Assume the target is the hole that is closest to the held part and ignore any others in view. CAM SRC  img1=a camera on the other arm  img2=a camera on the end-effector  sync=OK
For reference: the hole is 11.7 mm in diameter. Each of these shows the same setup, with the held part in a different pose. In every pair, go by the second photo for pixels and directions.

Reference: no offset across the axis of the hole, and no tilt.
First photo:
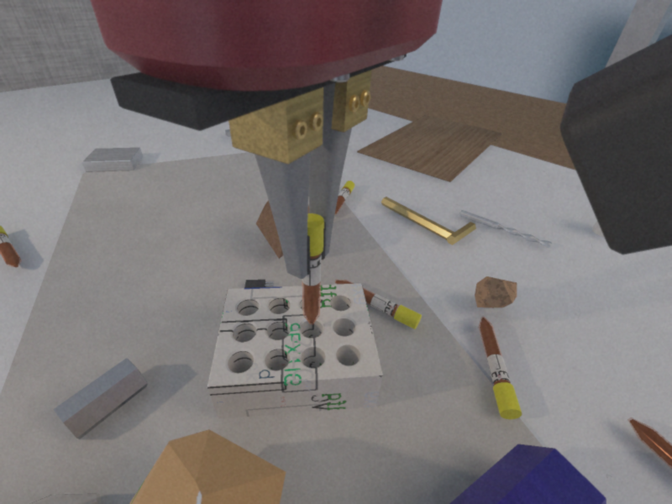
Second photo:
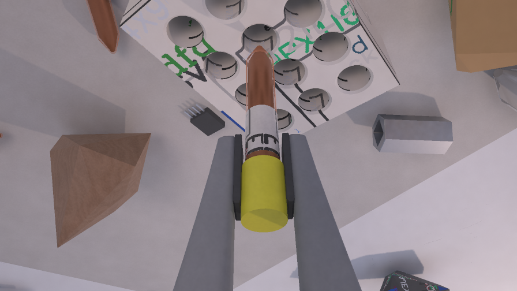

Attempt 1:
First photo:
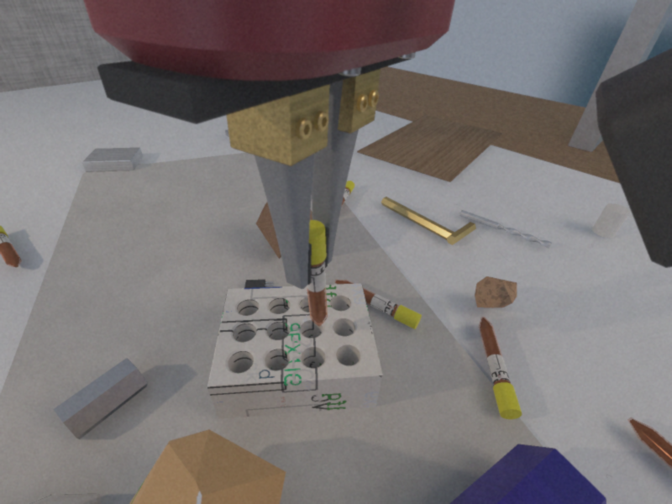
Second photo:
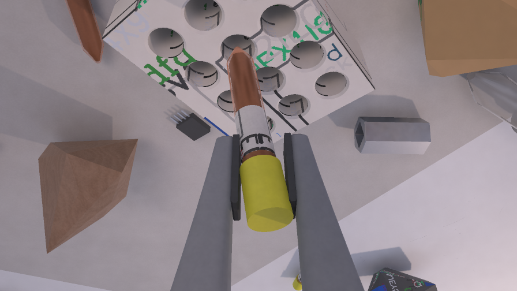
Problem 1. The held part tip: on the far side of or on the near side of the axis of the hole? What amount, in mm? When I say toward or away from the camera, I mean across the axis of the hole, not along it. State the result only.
5 mm to the near side
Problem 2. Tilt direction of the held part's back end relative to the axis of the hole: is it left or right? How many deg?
6° right
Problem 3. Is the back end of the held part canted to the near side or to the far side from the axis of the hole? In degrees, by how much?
0°

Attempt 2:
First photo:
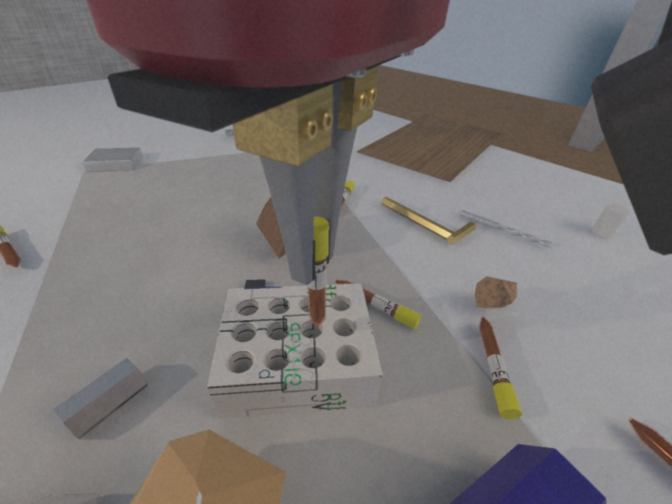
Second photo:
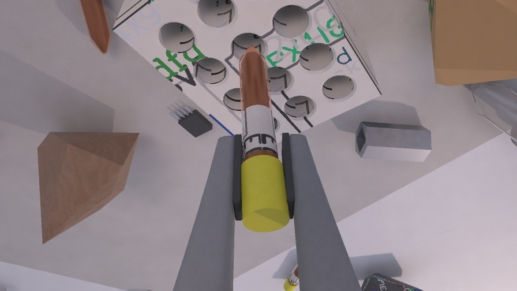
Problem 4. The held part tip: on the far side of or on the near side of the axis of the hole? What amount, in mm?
4 mm to the near side
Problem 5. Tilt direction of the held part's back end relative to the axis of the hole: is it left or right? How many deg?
3° right
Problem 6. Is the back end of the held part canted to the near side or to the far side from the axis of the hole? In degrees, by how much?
0°

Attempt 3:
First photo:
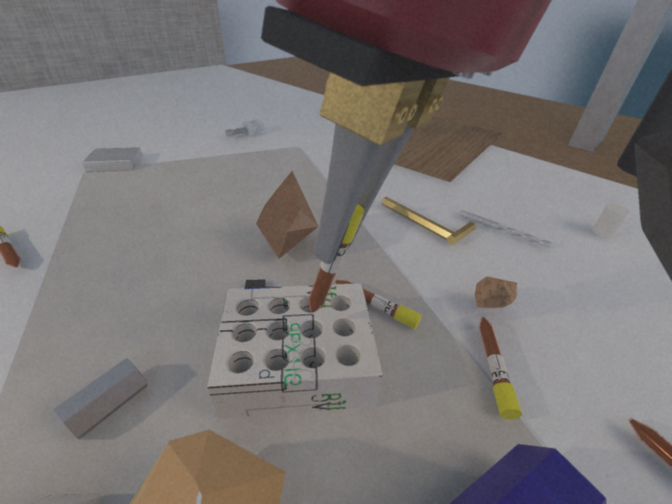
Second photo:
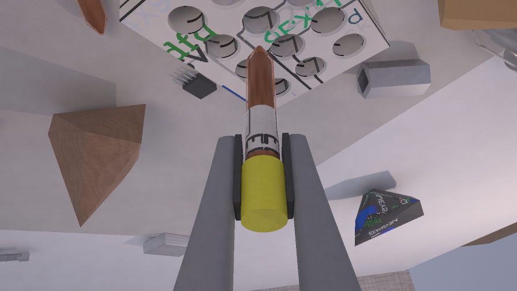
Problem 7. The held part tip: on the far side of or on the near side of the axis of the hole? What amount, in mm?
0 mm
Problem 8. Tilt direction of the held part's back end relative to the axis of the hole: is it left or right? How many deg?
6° left
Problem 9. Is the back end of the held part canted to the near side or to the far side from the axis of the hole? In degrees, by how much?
13° to the near side

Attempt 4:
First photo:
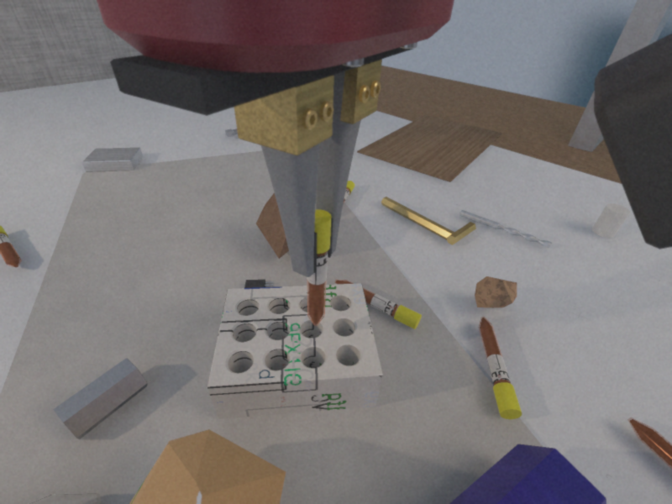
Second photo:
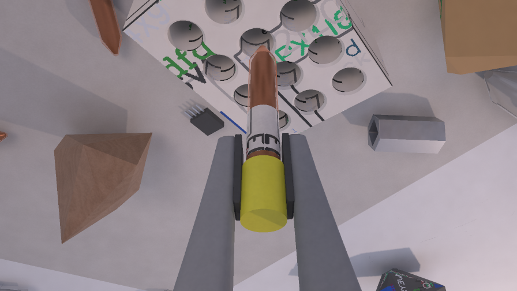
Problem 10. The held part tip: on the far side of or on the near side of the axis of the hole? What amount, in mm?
4 mm to the near side
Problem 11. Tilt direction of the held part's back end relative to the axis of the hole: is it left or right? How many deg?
1° left
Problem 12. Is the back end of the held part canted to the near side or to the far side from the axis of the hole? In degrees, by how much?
0°

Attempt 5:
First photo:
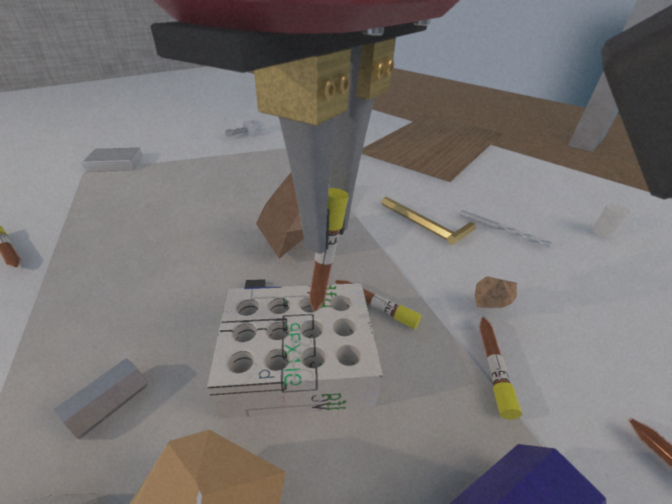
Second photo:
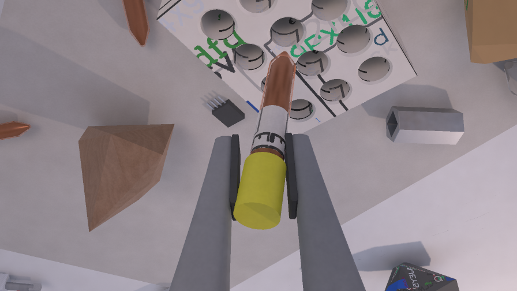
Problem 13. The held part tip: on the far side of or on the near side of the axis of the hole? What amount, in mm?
1 mm to the near side
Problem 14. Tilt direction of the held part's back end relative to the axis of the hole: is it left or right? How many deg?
9° left
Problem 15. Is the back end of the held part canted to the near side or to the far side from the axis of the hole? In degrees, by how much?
4° to the near side
